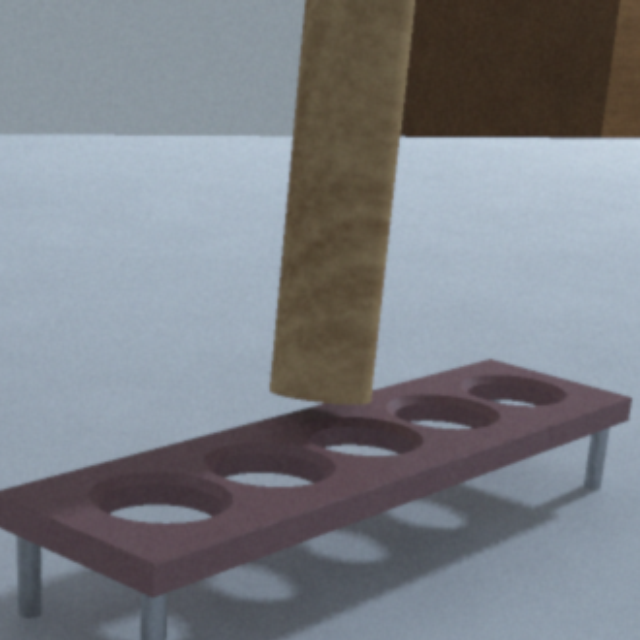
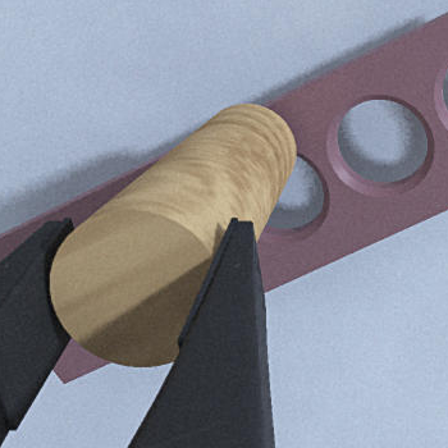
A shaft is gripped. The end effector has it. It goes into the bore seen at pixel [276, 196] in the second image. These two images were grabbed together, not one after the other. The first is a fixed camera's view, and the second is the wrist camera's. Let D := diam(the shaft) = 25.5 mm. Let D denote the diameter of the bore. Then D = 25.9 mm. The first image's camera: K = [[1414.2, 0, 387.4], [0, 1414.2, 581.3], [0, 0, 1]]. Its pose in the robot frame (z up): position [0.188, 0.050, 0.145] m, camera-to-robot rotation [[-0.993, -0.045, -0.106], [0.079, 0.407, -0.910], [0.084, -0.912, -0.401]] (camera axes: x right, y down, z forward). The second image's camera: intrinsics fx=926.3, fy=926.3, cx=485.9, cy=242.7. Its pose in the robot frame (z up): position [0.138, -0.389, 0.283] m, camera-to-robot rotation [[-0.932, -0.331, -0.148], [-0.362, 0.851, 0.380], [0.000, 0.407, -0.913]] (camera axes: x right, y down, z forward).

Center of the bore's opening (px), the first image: (362, 435)
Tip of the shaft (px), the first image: (320, 395)
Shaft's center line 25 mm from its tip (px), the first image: (330, 294)
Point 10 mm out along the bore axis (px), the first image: (365, 396)
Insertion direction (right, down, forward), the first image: [-0.08, 0.91, 0.40]
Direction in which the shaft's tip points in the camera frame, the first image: [-0.11, 0.96, 0.25]
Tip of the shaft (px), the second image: (248, 150)
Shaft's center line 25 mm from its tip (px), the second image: (233, 169)
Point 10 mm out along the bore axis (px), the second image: (269, 209)
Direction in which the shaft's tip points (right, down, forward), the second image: [-0.10, -0.28, 0.95]
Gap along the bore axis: 5.7 mm
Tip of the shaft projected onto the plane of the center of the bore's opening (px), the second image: (253, 144)
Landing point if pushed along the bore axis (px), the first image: (318, 417)

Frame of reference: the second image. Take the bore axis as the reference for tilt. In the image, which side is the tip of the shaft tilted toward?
Left

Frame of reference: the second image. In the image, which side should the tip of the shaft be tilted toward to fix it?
Right

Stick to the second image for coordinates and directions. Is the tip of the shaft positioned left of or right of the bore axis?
Left

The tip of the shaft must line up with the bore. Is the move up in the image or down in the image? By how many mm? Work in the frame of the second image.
15.4 mm down

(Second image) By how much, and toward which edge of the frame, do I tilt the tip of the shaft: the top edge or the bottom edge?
7.5° toward the top edge

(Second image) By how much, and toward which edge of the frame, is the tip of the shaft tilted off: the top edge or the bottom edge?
7.5° toward the bottom edge
